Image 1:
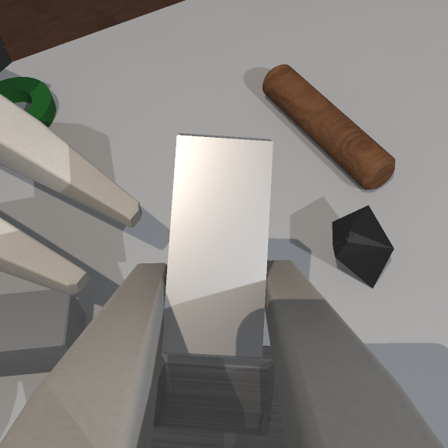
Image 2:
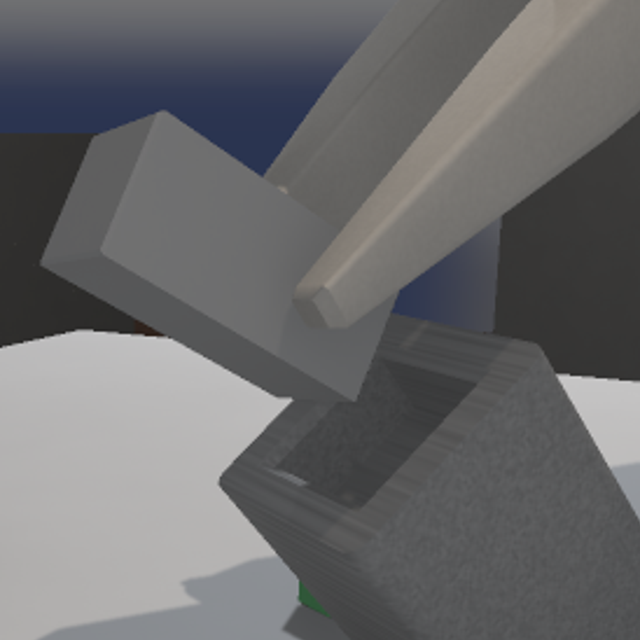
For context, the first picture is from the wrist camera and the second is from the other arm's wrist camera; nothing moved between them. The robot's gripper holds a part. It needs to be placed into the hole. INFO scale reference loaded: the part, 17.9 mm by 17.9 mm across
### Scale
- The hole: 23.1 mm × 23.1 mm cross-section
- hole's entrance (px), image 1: (208, 388)
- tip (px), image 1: (211, 349)
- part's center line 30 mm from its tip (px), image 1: (220, 193)
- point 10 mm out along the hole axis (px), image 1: (207, 343)
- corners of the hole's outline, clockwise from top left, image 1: (165, 355), (268, 362), (260, 429), (136, 419)
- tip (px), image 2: (340, 341)
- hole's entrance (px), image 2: (367, 420)
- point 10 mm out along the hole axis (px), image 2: (330, 368)
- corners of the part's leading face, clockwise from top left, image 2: (326, 287), (403, 281), (356, 400), (283, 396)
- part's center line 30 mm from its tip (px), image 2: (163, 231)
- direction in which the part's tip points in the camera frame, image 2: [0.77, 0.35, 0.53]
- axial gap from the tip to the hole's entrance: 11.1 mm
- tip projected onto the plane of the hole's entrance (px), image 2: (380, 398)
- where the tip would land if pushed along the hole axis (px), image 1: (211, 400)
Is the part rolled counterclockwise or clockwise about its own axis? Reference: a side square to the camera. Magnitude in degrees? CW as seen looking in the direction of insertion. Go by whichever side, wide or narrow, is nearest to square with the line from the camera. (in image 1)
counterclockwise, 1°
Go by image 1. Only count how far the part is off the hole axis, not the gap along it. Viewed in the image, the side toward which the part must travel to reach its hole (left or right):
Left
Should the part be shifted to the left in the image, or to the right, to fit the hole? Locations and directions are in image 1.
It should be shifted to the left.
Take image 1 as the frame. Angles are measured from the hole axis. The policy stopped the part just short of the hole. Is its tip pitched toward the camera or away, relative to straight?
Its tip is pitched toward the camera.
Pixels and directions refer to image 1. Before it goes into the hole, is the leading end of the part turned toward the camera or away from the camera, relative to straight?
toward
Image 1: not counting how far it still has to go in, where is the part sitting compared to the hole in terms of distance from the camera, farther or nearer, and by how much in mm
nearer, 4.1 mm
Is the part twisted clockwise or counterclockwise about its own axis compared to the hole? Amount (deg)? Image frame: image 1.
counterclockwise, 9°
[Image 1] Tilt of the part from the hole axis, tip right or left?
left
